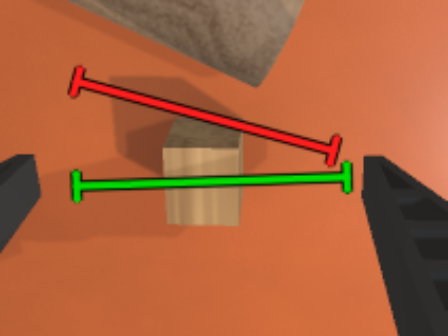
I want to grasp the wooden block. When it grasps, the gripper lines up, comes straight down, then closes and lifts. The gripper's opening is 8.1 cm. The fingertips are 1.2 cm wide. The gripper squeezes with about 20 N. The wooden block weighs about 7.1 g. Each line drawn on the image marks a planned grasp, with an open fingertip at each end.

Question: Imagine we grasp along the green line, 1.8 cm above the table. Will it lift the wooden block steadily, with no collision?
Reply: Yes
